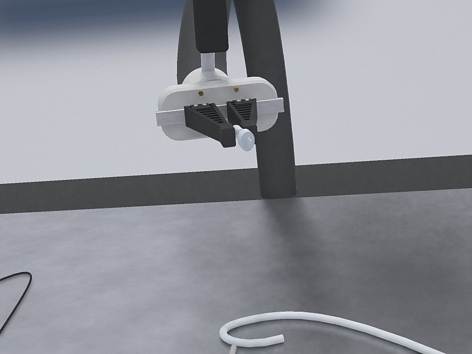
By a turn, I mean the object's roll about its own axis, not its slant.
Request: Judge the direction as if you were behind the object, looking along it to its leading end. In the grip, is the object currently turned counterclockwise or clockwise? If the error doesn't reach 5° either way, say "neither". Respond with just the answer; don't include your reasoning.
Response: Counterclockwise
